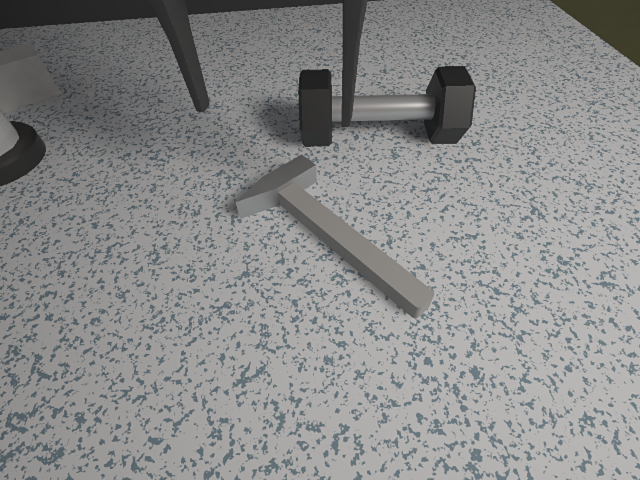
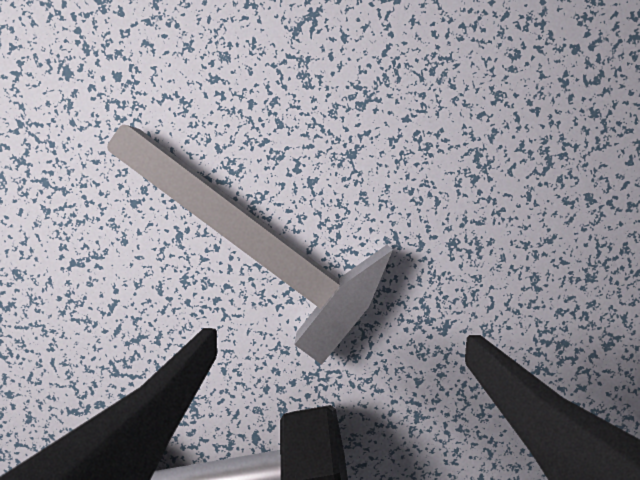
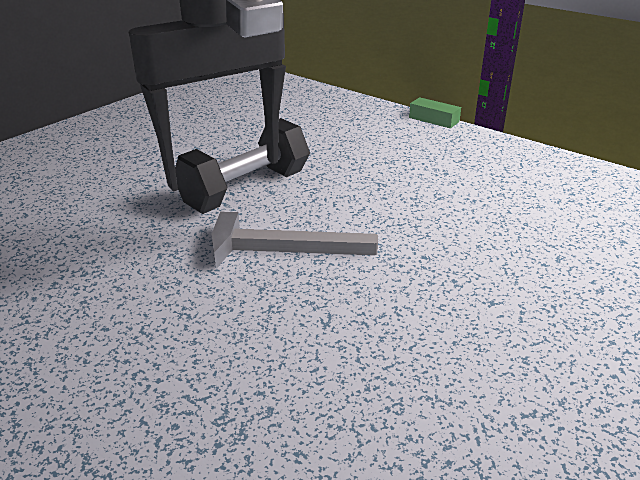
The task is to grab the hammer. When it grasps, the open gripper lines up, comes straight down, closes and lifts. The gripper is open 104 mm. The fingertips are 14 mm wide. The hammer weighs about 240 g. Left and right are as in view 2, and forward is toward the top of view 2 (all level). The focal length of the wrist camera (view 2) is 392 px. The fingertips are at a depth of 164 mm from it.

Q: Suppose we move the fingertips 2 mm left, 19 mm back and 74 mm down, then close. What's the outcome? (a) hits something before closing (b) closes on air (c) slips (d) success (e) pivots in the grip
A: d

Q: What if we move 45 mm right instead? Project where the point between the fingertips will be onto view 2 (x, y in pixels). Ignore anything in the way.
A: [449, 345]

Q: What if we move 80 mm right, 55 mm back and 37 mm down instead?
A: [488, 417]
